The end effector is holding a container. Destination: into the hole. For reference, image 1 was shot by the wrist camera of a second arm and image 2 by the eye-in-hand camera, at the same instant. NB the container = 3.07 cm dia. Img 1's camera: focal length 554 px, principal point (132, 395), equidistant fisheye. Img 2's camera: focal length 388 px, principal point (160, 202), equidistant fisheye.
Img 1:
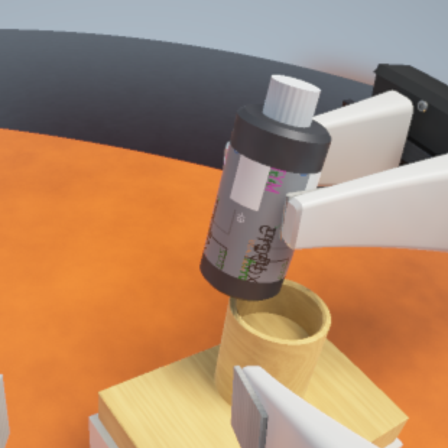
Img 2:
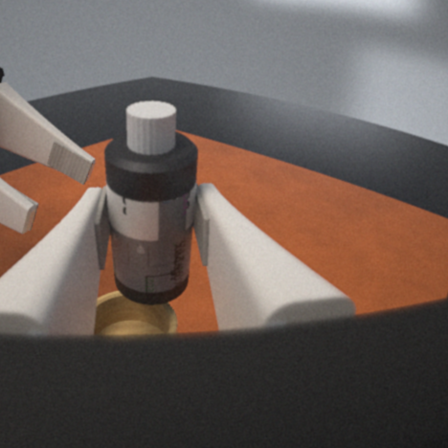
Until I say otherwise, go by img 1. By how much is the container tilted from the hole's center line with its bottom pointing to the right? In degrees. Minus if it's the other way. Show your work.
Bottom at (239, 279)
50 mm back along its center line: (276, 153)
If it were straight, that would be at (261, 153)
The difference has a component of 14.0 px to the right
At about 3.17 px/mm, that's 14.0 / 3.17 = 4.4 mm
Its top leans asin(4.4 / 50) = 5° that way, so its bottom points to the left
=> -5

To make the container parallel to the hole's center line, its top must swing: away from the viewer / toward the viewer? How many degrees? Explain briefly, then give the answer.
If it were straight, the container would be seen about 55° from end-on
It's seen about 59° from end-on
Its top leans 59 - 55 = 4° away from the viewer, so its bottom points toward the viewer
=> 4° toward

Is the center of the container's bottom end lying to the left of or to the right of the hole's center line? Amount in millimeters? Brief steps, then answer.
Bottom at (239, 279), hole at (280, 307)
Gap along the axis ≈ 9.2 mm
Pushed straight in, it lands at (235, 298)
Its miss has a component of 45.9 px to the left
Scale that way ≈ 2.66 px/mm
Offset = 45.9 / 2.66 = 17.3 mm
=> 17.3 mm left

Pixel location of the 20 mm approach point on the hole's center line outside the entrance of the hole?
(292, 264)

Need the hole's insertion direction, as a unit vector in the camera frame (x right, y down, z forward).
[-0.03, 0.66, 0.75]

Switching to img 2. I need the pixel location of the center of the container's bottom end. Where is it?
(151, 280)

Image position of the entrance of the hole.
(128, 320)

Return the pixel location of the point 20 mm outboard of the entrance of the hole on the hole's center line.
(125, 282)

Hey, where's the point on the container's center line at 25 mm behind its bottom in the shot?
(151, 234)

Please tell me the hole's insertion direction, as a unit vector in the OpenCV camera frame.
[0.00, 0.89, 0.46]

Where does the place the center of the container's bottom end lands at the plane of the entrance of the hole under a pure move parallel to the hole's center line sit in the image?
(151, 296)

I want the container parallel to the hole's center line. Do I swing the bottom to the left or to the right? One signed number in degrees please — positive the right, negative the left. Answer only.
0
